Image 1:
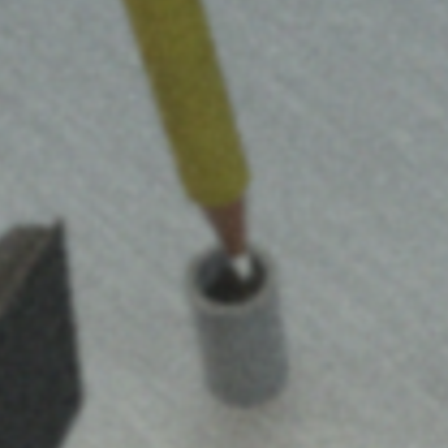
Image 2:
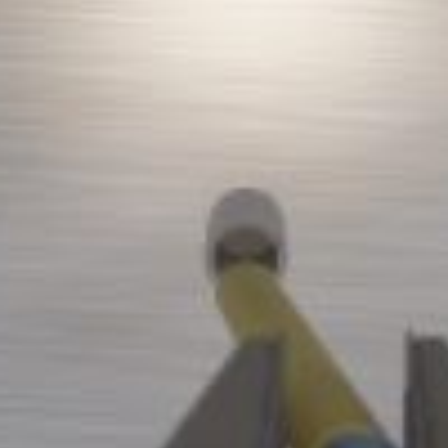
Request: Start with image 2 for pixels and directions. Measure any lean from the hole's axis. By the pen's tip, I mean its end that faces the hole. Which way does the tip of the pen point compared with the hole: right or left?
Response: Left
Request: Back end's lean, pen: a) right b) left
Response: a
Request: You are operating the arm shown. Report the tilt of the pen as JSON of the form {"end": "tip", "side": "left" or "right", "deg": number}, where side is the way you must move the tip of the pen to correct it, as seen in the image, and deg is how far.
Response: {"end": "tip", "side": "right", "deg": 9}
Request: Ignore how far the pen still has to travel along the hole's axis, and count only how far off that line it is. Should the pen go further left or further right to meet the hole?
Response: right
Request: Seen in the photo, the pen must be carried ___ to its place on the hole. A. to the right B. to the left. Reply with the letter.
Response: A
